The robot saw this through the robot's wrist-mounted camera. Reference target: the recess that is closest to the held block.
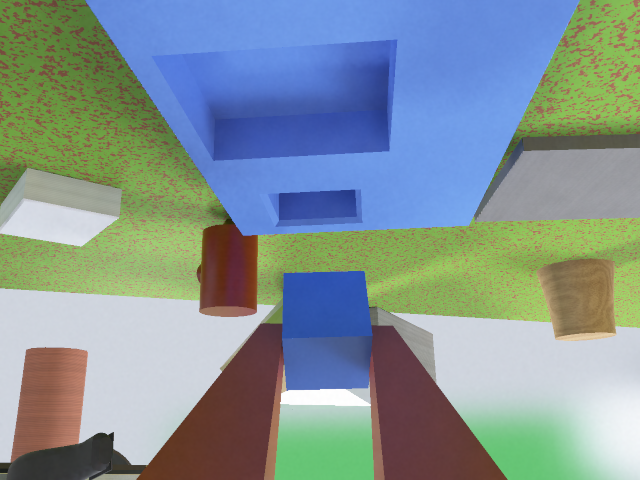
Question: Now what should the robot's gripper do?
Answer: Tilt the held block's tail end 31 deg further from the camera, pivoting on its leading end. Twist it 5 deg anticlockwise, as seen from its tail end. Move the held block 2.3 mm to the left and 6.0 mm further from the camera. Then guide it straight in.
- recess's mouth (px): (314, 209)
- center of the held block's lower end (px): (324, 299)
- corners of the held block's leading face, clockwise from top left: (283, 273), (364, 270), (361, 323), (287, 325)
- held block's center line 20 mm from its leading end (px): (327, 358)
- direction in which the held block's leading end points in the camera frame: [-0.03, -0.66, 0.75]
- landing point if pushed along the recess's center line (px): (322, 202)
